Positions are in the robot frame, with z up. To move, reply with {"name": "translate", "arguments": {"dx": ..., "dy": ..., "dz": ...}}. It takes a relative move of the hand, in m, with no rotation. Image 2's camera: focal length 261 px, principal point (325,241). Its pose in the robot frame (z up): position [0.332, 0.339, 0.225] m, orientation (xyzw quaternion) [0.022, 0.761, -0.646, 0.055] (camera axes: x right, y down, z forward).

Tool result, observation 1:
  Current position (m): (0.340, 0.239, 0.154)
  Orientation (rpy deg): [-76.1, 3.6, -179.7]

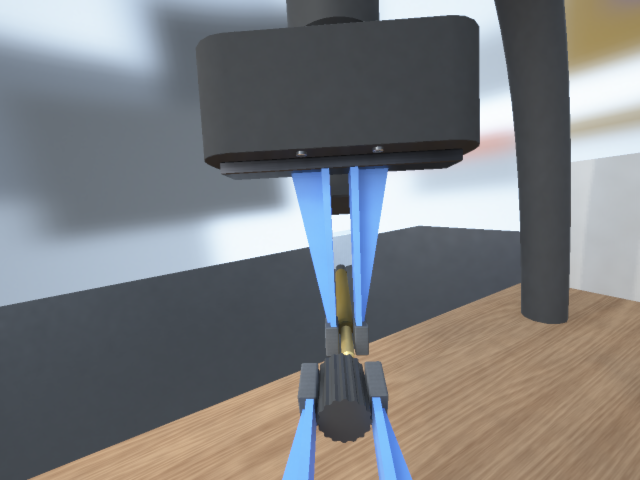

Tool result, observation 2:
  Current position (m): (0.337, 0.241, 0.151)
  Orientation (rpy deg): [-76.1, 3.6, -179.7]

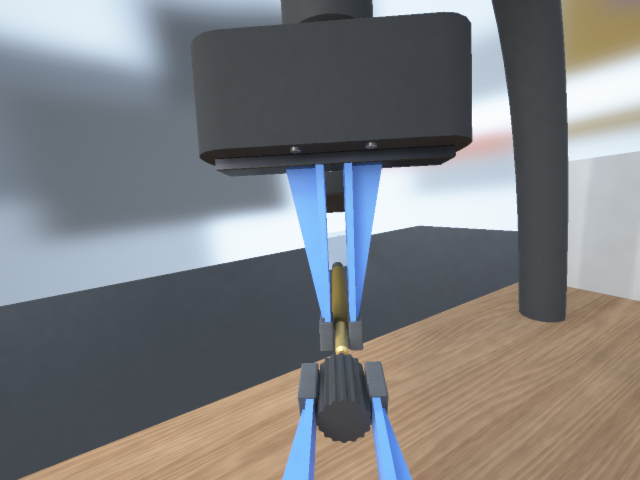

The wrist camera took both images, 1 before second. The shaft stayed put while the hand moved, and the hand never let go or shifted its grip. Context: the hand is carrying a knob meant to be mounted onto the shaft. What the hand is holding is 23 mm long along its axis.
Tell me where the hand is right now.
(0.337, 0.241, 0.151)
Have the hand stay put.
{"name": "translate", "arguments": {"dx": 0.000, "dy": 0.000, "dz": 0.000}}
